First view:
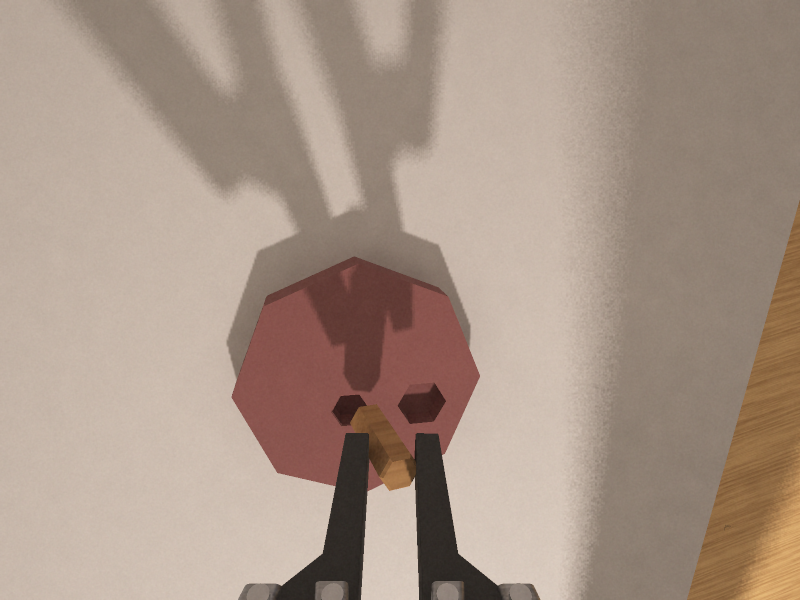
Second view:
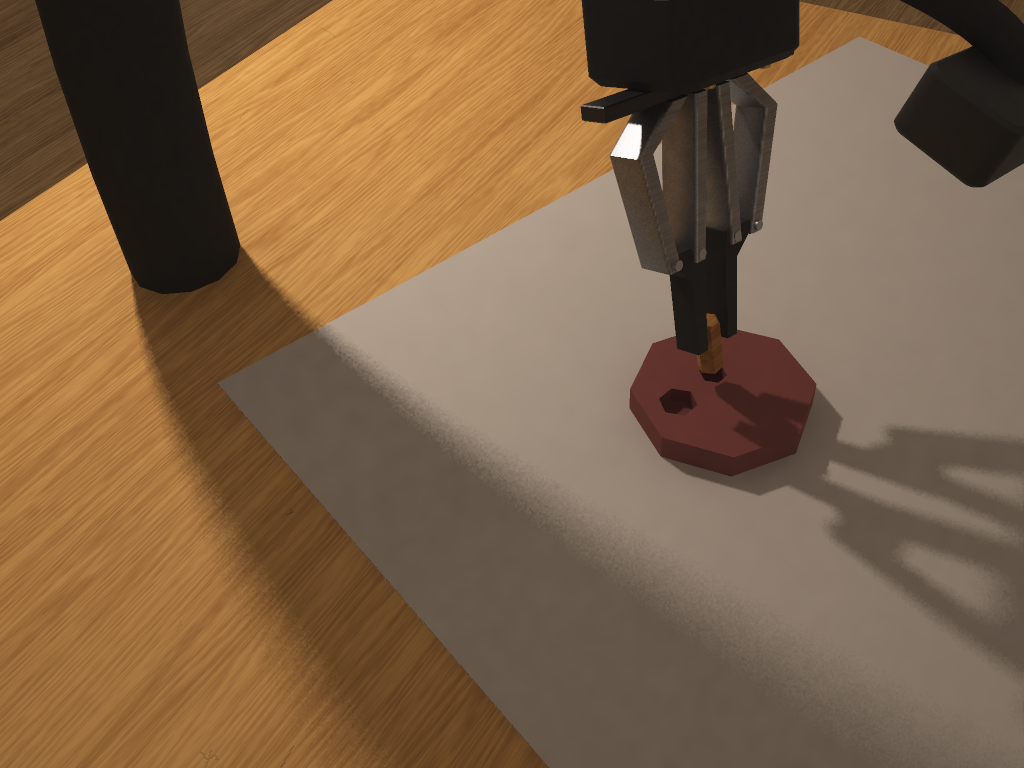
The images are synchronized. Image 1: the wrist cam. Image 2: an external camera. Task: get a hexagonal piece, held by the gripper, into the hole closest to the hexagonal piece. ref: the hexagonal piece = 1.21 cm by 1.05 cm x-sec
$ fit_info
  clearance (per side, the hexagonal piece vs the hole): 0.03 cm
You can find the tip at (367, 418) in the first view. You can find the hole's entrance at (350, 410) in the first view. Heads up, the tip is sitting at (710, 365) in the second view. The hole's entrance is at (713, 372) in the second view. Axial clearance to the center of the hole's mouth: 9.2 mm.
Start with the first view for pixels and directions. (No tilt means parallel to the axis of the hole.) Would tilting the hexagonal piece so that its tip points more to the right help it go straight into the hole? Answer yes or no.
yes

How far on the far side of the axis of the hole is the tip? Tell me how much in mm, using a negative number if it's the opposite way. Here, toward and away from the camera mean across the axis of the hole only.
0

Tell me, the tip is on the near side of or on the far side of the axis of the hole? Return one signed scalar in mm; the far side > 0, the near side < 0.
0

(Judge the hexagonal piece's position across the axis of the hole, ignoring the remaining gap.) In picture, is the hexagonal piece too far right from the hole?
Yes

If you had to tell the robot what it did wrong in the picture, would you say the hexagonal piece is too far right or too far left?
I'd say it's too far right.

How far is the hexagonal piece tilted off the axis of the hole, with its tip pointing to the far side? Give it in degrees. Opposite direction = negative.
-3

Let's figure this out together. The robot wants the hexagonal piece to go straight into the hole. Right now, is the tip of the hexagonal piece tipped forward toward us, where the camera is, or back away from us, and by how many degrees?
Forward toward us, 3 degrees.

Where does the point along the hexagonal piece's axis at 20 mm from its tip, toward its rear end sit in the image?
(387, 451)

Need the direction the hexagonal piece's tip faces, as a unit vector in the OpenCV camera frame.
[-0.36, -0.27, 0.89]

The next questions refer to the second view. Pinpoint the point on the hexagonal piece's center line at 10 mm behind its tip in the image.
(709, 351)

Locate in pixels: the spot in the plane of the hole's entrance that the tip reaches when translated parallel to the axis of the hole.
(709, 379)

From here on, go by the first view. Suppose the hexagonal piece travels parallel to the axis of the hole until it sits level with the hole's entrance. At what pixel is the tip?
(363, 405)

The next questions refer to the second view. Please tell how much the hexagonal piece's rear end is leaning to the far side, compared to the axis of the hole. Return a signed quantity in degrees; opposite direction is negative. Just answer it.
-8

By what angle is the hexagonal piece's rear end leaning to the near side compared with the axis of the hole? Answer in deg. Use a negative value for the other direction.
+8
